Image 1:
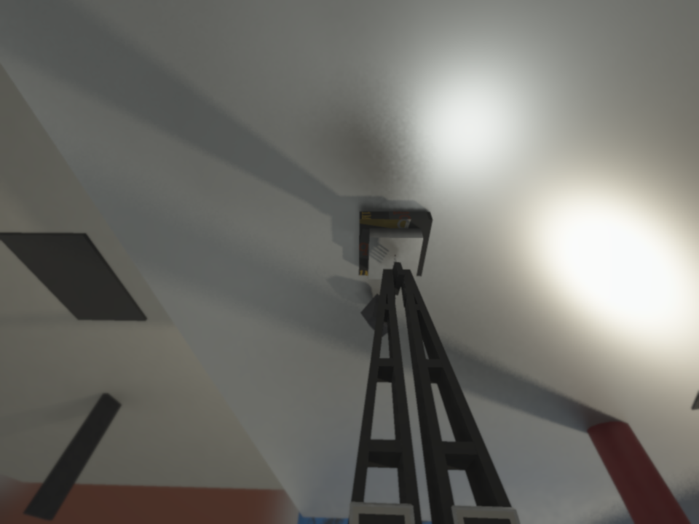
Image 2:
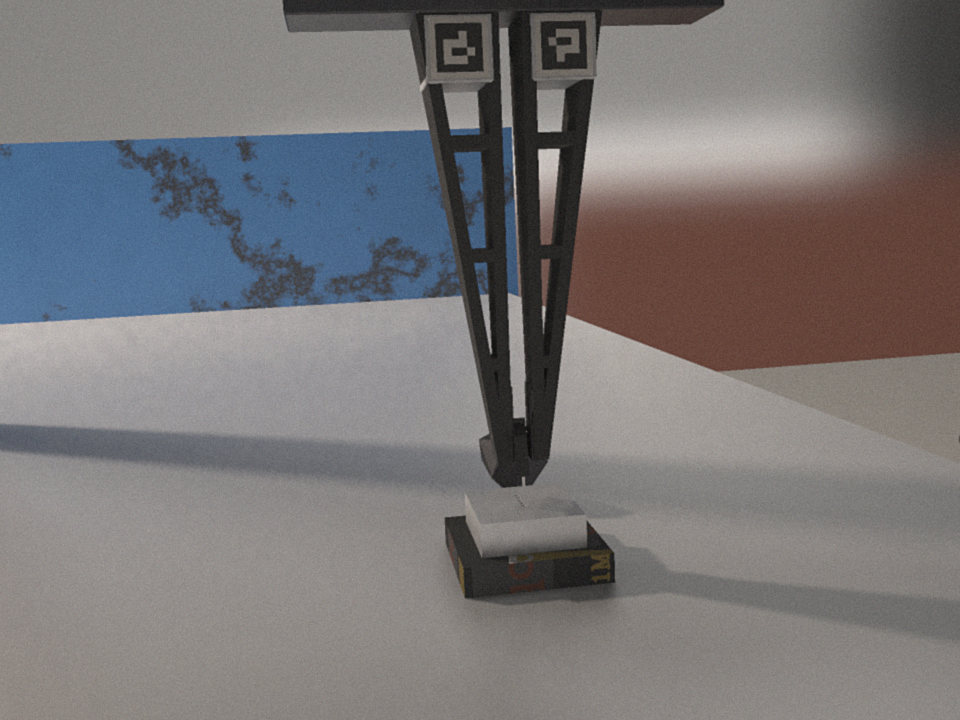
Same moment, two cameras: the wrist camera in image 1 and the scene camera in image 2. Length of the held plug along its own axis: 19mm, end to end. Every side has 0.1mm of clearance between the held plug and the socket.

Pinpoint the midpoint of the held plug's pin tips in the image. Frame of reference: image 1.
[392, 265]
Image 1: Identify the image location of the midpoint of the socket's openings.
[394, 262]
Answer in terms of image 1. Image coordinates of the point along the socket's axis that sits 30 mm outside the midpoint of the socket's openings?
[398, 300]
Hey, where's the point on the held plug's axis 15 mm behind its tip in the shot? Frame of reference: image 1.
[396, 280]
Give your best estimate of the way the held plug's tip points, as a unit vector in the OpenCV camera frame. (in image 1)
[-0.03, -0.53, 0.84]
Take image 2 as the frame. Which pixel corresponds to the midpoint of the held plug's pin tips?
[524, 488]
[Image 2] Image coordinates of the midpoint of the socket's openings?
[520, 500]
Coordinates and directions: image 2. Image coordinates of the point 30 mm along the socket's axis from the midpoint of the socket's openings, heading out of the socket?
[515, 398]
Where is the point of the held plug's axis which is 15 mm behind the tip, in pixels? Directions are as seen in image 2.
[520, 440]
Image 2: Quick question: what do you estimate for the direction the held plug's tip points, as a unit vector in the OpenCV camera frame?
[0.08, 0.95, 0.31]
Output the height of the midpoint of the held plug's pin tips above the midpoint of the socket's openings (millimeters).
3.7 mm
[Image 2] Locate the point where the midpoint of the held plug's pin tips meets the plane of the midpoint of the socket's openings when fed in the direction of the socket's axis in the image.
[524, 500]
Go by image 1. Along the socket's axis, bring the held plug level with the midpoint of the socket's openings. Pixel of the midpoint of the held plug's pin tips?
[392, 261]
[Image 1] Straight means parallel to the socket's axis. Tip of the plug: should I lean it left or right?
Right.
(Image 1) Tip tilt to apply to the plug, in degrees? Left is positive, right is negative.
-5°
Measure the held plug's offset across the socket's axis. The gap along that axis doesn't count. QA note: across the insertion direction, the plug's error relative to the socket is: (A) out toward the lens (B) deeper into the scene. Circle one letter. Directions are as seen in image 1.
A
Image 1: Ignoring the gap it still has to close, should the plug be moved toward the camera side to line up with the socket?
No
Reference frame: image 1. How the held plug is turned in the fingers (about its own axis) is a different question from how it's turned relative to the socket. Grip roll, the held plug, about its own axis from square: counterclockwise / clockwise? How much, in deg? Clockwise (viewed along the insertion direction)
Clockwise, 10°
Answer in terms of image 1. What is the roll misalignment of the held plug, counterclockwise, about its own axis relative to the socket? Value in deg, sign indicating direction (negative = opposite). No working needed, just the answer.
-10
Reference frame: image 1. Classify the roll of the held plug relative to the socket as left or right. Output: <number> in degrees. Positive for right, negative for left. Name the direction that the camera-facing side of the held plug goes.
10
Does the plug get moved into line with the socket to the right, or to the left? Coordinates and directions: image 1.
right
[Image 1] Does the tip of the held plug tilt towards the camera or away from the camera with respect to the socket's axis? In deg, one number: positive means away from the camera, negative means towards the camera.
8
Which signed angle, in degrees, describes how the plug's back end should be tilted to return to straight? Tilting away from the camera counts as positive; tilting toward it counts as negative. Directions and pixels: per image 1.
+8°
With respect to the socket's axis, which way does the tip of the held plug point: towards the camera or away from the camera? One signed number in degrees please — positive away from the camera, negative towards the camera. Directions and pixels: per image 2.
9
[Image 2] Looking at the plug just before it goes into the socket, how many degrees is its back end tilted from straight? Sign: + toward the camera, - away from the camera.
+9°
